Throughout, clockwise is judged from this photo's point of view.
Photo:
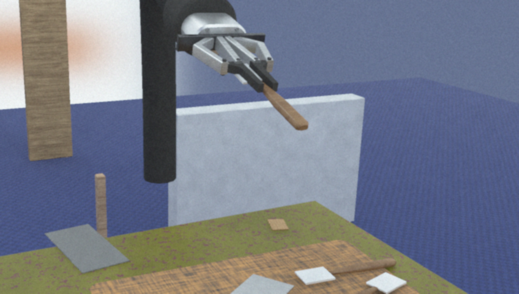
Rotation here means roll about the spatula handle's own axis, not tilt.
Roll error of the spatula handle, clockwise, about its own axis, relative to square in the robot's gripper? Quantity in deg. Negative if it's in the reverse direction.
-5
